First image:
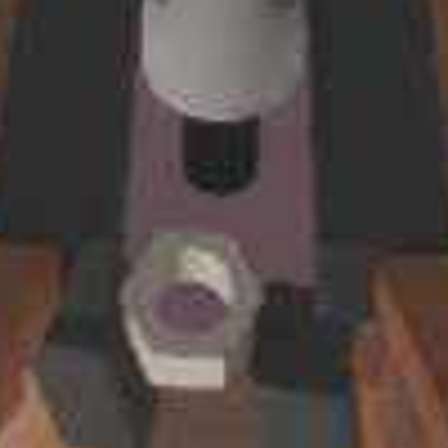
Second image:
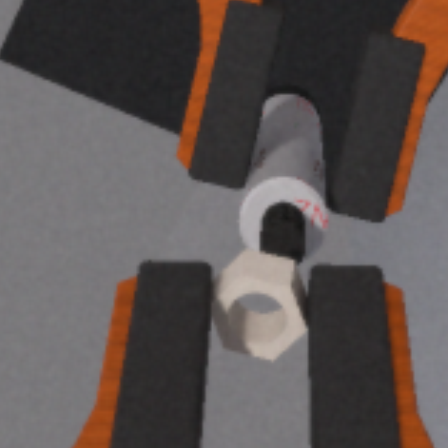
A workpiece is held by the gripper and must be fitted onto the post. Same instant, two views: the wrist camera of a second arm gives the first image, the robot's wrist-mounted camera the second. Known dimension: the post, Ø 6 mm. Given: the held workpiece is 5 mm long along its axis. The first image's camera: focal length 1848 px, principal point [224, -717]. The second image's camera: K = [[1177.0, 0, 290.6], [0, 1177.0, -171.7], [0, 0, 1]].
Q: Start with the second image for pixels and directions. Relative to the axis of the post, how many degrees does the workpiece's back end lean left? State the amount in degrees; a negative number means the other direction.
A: 3
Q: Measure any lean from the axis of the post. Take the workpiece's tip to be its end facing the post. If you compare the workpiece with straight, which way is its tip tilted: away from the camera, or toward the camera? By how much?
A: Toward the camera, 16 degrees
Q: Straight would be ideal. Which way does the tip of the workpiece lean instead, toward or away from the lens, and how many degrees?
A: Toward the lens, 16°
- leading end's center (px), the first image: [191, 291]
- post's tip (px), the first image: [220, 167]
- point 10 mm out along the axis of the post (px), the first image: [218, 268]
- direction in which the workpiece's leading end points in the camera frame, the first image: [0.03, -0.81, -0.59]
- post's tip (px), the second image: [282, 248]
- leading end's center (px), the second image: [262, 288]
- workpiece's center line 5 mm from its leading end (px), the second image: [257, 317]
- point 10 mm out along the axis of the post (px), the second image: [281, 277]
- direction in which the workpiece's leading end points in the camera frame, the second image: [0.08, -0.26, 0.96]
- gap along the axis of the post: 13.0 mm
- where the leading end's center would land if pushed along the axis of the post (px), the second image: [265, 248]
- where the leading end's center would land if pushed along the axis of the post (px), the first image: [193, 160]
